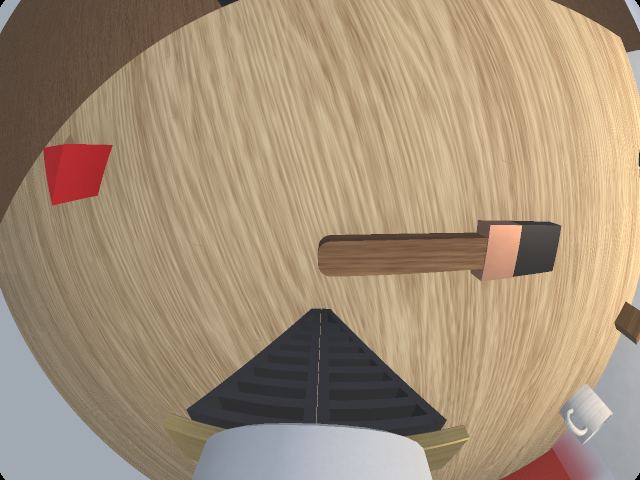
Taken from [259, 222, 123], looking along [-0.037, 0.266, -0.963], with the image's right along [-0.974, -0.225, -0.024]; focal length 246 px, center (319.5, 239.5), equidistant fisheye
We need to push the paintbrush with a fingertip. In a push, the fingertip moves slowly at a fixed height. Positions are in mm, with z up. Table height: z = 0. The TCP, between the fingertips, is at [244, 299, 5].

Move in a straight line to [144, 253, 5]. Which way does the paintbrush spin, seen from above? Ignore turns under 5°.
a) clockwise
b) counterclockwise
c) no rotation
c
